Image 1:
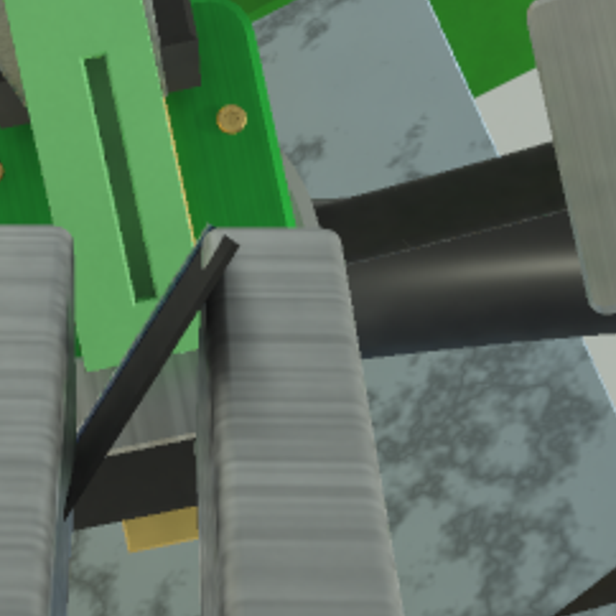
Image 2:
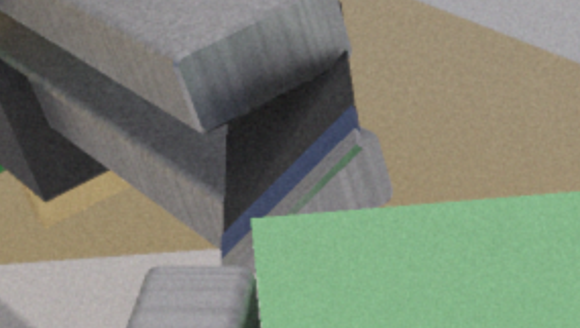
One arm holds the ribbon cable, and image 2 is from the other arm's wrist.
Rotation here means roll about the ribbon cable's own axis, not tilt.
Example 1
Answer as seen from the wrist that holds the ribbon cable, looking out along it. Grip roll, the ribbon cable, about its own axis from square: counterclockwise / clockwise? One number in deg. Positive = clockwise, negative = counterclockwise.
32
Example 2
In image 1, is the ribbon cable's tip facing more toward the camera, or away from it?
Away
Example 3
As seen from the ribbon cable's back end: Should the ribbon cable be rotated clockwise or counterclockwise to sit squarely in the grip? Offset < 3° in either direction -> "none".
Counterclockwise
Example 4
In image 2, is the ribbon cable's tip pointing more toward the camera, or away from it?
Toward
